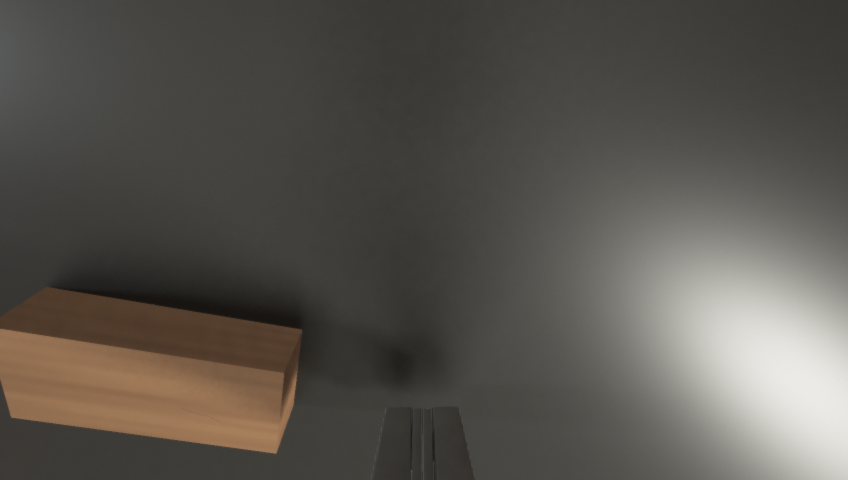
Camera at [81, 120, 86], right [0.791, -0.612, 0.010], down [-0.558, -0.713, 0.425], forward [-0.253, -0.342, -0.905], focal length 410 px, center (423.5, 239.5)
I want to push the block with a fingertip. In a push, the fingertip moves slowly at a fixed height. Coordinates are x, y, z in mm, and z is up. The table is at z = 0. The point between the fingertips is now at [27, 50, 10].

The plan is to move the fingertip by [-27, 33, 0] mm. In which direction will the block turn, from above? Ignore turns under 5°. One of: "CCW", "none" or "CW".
none

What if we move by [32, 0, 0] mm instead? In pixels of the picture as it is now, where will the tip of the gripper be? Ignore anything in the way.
[528, 364]

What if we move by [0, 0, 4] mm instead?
[422, 437]
